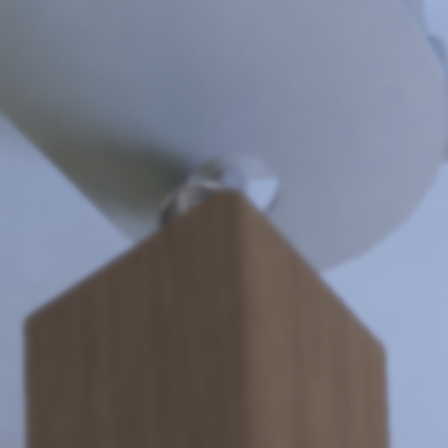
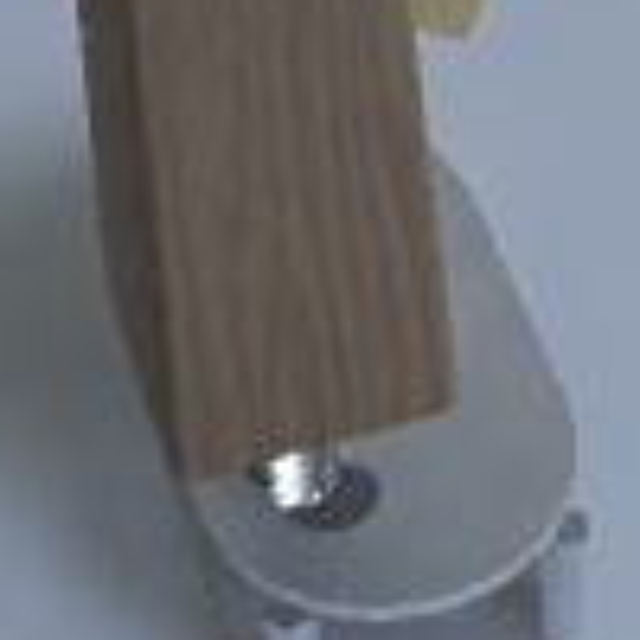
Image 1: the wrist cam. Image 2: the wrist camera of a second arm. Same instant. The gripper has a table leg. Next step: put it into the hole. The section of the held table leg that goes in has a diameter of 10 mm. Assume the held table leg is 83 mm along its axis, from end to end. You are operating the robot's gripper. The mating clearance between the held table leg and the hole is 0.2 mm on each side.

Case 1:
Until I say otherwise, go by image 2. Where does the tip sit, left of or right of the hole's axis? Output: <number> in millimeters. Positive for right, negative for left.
-3.5
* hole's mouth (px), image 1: [232, 192]
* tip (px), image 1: [202, 216]
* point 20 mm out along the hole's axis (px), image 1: [238, 302]
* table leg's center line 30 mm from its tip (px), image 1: [208, 393]
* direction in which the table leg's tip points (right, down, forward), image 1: [-0.02, -0.69, 0.73]
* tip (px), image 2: [294, 469]
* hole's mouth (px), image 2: [330, 490]
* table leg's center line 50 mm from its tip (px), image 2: [255, 131]
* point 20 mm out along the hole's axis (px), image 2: [319, 372]
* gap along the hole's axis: 3.4 mm
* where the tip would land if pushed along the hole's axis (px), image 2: [296, 487]
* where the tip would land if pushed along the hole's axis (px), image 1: [201, 198]
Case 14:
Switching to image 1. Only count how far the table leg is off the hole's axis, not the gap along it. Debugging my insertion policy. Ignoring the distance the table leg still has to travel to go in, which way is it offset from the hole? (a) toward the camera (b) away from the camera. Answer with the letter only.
b
